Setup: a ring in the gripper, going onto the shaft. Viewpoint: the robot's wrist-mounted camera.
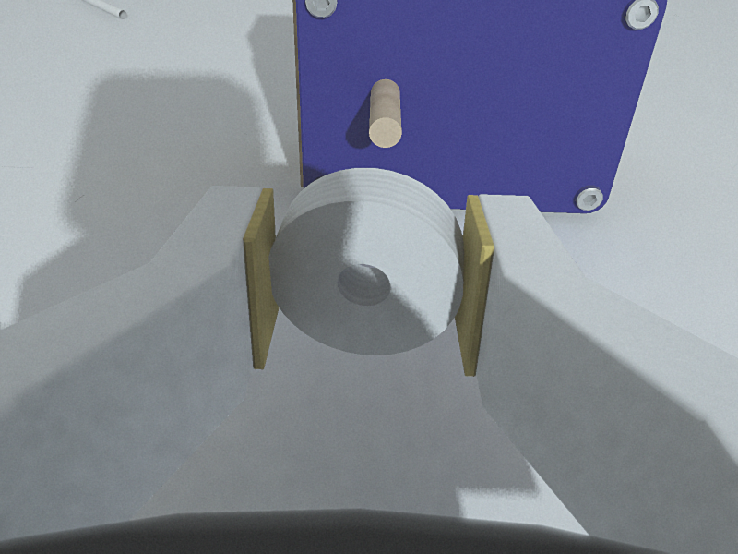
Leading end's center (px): (371, 248)
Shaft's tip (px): (385, 132)
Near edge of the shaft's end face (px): (385, 117)
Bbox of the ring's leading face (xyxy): [282, 166, 463, 316]
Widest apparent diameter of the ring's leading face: 183 px
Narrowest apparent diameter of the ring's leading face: 147 px
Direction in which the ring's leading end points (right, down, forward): [0.13, -0.62, 0.77]
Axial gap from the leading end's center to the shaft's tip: 41.9 mm
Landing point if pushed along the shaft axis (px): (374, 126)
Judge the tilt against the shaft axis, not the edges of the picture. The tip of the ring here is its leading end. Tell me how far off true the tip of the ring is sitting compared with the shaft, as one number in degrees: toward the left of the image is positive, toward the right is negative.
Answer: -6°
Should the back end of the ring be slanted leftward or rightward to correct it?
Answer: It should be slanted rightward.
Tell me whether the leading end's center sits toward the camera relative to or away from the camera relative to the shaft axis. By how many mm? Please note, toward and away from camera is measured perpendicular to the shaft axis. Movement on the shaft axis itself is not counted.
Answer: Toward, 1.3 mm
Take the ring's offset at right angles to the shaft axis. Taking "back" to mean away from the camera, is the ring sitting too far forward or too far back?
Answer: too far forward
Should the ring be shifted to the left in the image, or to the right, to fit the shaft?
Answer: It should be shifted to the right.
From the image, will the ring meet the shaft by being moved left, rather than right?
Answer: No
